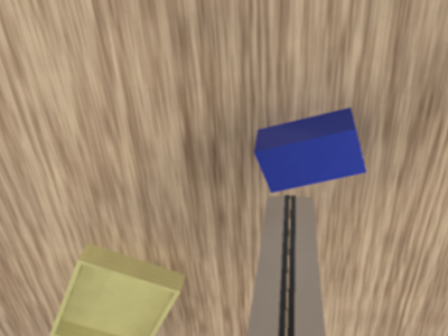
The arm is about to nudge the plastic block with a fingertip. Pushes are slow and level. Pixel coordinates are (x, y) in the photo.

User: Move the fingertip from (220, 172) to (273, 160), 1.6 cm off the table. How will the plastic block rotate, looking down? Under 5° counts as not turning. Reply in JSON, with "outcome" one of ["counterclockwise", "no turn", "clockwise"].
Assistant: {"outcome": "no turn"}
